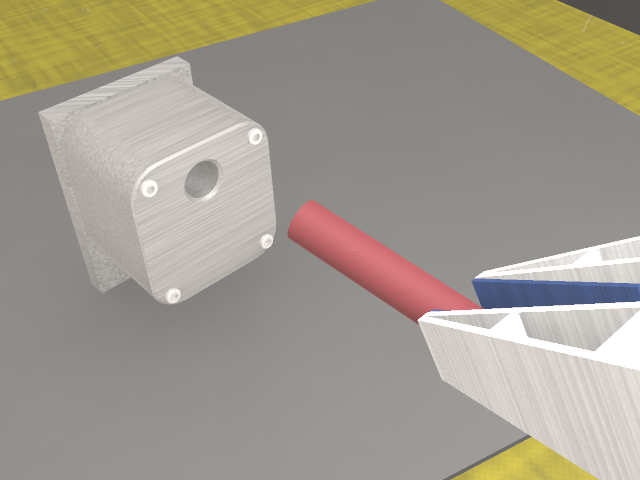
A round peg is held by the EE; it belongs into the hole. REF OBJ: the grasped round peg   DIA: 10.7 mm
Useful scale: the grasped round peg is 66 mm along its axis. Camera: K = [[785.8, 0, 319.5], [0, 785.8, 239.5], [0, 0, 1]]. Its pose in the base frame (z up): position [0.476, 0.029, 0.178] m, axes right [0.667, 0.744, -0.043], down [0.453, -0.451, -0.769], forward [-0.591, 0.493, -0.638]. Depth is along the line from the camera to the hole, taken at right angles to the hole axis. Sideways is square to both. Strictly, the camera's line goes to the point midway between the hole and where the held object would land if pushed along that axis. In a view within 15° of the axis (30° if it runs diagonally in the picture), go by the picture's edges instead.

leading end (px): (301, 219)
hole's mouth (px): (204, 181)
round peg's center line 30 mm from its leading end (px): (408, 288)
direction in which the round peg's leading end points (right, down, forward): [-0.79, -0.52, 0.33]
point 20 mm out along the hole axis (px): (248, 212)
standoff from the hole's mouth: 43 mm
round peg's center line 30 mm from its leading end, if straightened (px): (394, 281)
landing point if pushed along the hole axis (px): (196, 149)
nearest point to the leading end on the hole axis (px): (306, 253)
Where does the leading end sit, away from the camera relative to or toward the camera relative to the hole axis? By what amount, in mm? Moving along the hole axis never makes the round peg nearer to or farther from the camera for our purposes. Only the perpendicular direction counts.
toward, 9 mm
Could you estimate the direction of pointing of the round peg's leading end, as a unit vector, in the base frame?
[-0.96, -0.19, 0.22]
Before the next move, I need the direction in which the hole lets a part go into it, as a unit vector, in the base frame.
[-1.00, 0.00, 0.00]
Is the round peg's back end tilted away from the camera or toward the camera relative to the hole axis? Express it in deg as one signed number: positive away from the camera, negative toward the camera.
17.2
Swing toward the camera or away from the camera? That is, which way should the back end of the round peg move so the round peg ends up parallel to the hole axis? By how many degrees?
toward, 17.2 degrees
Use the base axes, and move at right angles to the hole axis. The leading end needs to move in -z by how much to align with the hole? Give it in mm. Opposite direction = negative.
11
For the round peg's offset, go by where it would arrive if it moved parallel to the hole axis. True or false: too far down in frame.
False
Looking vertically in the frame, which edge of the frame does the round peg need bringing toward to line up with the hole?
The bottom edge
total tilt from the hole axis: 17.2 degrees
